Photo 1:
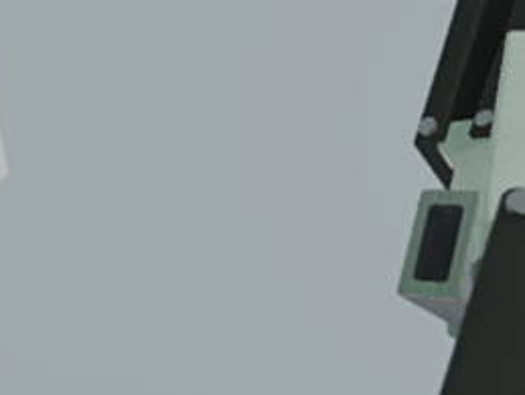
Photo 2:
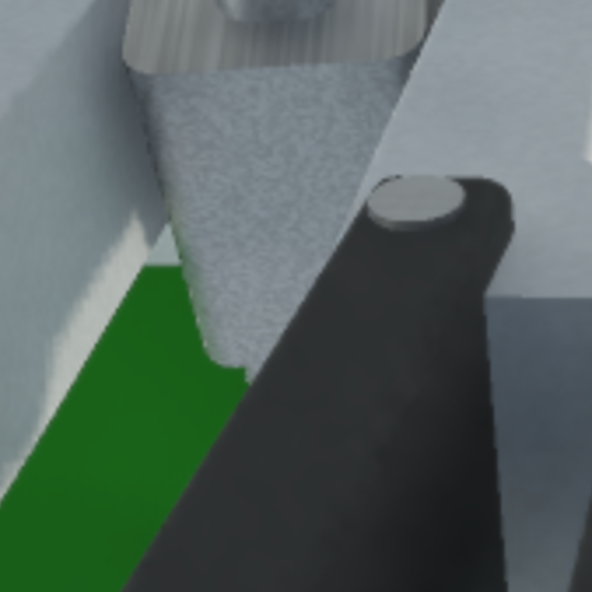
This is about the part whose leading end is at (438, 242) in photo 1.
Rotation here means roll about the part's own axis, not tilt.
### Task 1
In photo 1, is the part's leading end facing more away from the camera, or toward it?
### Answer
Toward
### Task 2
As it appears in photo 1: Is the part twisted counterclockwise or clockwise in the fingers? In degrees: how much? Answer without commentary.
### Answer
8 deg clockwise
